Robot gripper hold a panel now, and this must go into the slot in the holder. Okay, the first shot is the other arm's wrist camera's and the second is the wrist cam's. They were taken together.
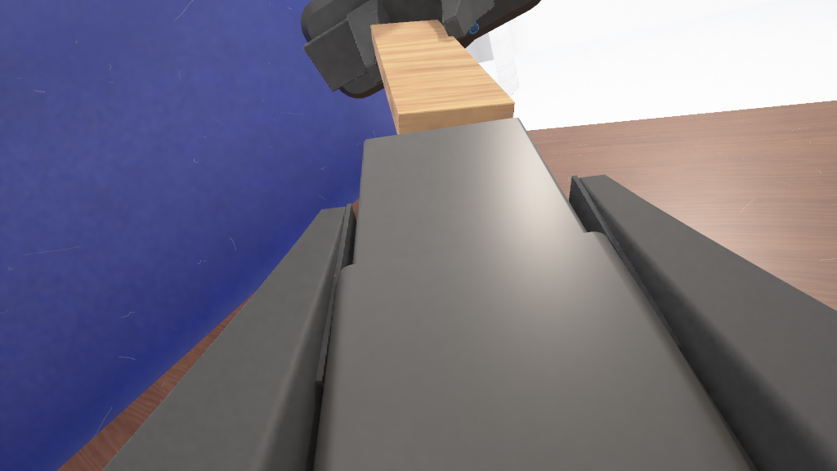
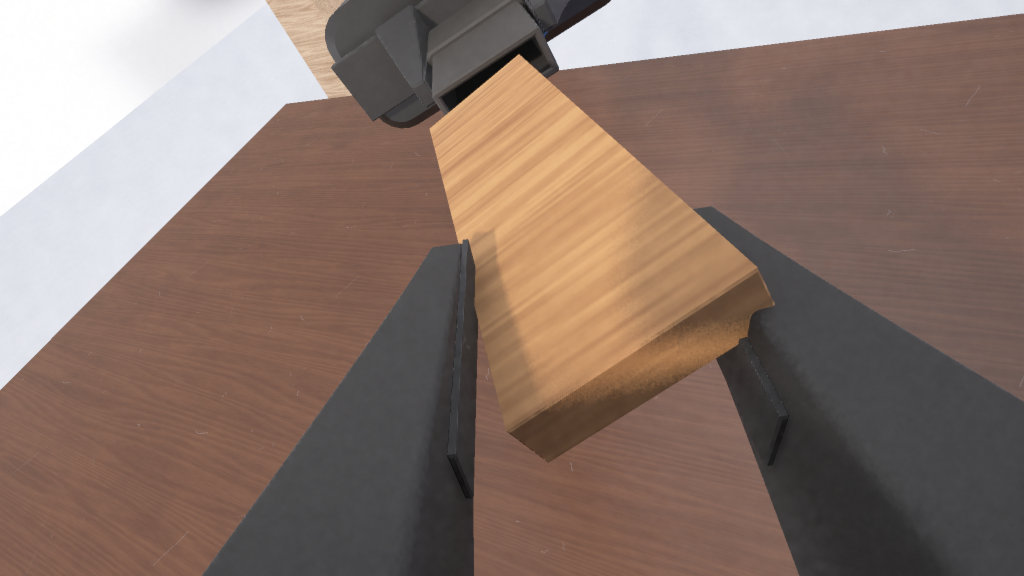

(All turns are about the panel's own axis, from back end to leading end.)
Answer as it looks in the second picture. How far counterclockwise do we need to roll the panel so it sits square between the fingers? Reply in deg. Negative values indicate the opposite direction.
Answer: -26
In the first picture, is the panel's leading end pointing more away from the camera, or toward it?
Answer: toward
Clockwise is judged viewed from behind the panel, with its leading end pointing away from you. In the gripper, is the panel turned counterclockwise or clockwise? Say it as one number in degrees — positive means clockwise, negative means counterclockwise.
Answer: -26
